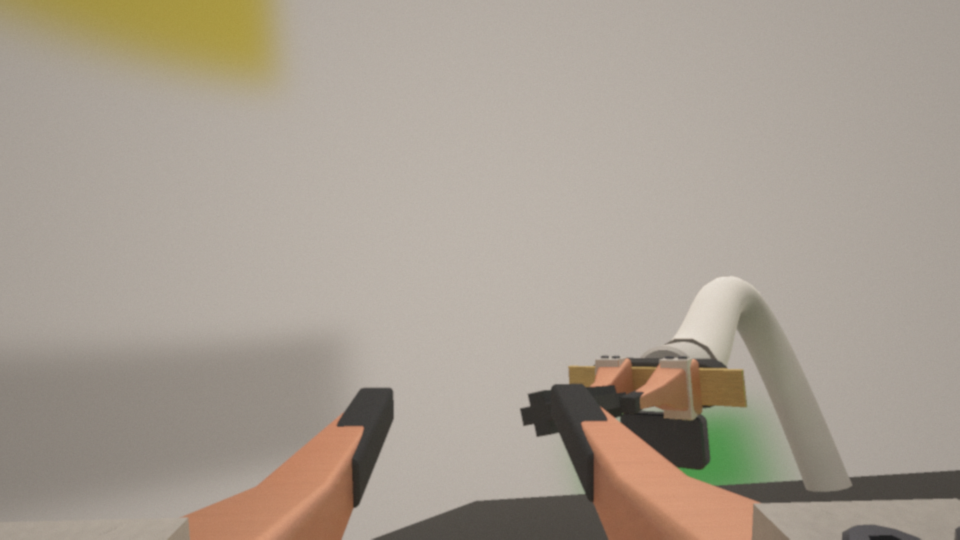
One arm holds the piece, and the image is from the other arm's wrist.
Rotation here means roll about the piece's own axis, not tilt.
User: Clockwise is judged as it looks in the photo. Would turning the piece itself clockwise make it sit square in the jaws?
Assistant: yes
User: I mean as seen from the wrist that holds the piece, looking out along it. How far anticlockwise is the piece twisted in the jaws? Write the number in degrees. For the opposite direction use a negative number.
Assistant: -14
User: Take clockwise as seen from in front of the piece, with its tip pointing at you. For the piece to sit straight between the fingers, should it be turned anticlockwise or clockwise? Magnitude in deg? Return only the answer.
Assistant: 14° clockwise
